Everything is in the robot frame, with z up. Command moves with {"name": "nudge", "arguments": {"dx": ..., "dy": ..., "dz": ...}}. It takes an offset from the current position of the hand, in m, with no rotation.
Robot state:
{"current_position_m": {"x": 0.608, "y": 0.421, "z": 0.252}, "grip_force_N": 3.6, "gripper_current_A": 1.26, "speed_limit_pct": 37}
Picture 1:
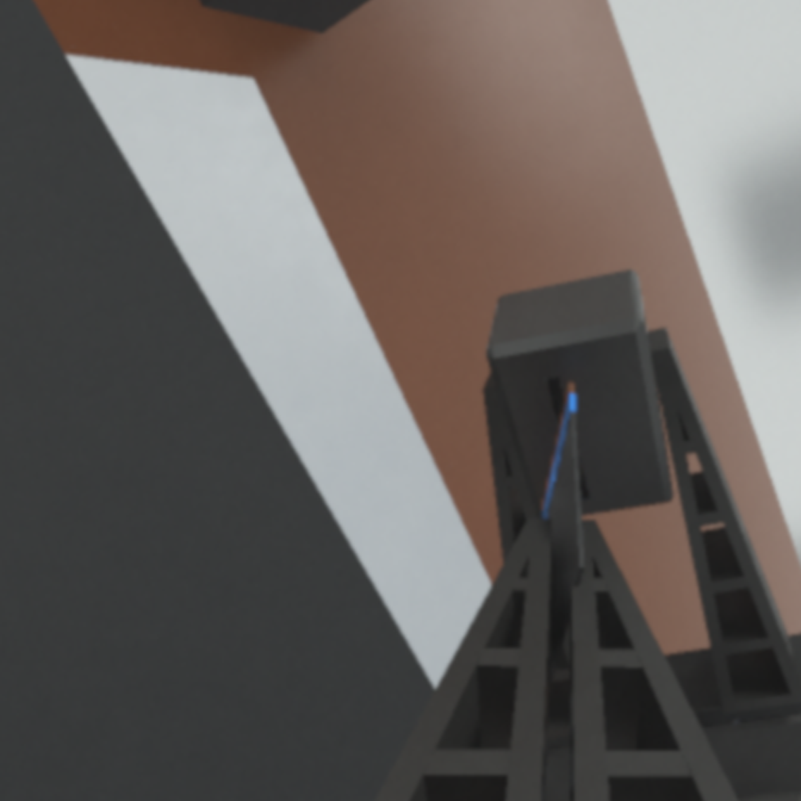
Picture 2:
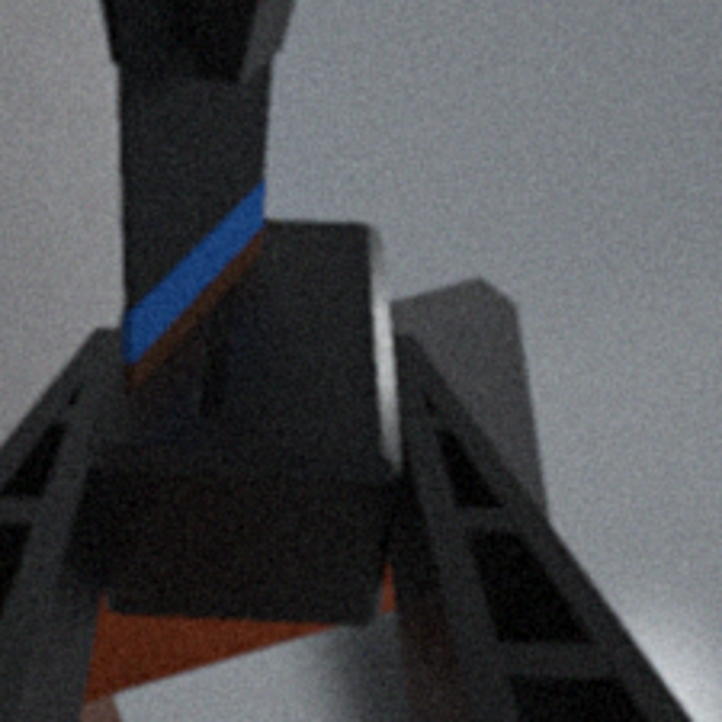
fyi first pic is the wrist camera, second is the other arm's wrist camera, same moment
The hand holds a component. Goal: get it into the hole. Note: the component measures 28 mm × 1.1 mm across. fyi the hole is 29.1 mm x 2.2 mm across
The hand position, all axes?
{"x": 0.608, "y": 0.421, "z": 0.252}
